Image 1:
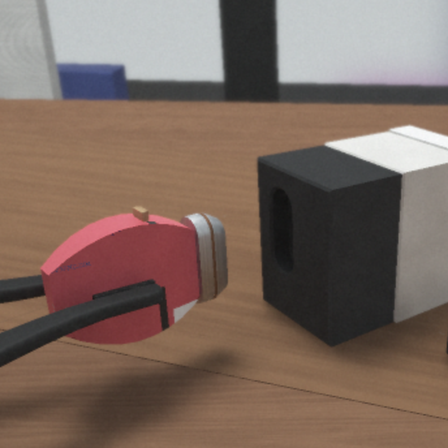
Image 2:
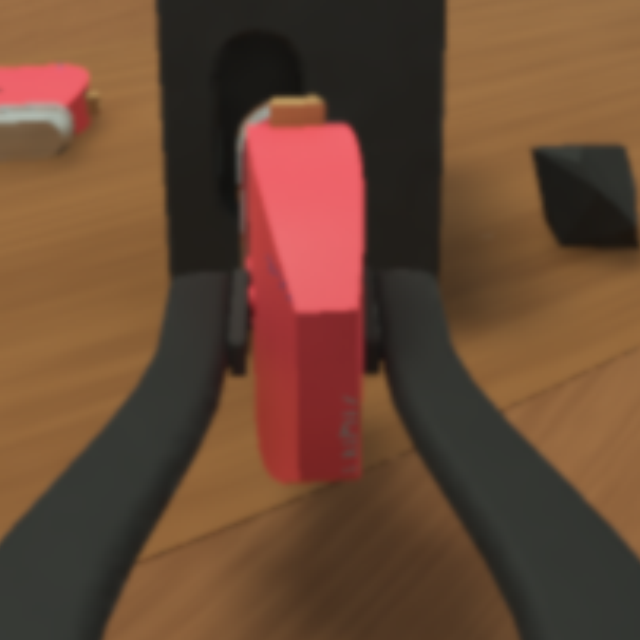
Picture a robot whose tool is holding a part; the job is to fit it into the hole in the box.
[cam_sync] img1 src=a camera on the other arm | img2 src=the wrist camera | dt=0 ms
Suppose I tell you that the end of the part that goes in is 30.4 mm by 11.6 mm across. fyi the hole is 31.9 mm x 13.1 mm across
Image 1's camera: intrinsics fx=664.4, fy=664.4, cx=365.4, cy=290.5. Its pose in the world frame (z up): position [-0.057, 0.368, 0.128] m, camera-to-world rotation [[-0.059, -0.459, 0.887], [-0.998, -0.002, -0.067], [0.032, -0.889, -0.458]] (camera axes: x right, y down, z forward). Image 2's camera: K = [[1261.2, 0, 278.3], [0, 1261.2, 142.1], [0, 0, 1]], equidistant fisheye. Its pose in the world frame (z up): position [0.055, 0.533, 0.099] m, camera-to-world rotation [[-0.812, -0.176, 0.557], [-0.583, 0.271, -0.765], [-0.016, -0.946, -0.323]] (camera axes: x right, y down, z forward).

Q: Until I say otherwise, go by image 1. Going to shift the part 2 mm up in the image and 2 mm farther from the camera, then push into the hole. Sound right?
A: No. Swing the part's rear end 4° farther from the camera, pivoting on its tip. Then make that move, and slide it straight in.

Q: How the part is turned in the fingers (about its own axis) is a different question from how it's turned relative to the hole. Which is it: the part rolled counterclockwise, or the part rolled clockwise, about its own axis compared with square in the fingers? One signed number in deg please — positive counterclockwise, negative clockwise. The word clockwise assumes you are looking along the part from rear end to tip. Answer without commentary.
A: 0
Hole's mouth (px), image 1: (281, 232)
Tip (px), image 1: (219, 253)
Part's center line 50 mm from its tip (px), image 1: (69, 296)
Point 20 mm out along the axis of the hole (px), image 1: (232, 245)
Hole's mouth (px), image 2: (259, 134)
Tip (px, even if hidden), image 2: (281, 197)
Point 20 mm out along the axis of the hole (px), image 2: (259, 178)
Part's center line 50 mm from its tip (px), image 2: (321, 371)
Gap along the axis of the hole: 27 mm
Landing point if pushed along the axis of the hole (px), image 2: (278, 135)
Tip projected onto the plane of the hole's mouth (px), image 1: (285, 235)

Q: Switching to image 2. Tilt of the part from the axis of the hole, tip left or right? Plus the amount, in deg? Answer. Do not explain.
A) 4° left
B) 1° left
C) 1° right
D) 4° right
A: A

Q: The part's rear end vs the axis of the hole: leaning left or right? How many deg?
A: Right, 4°
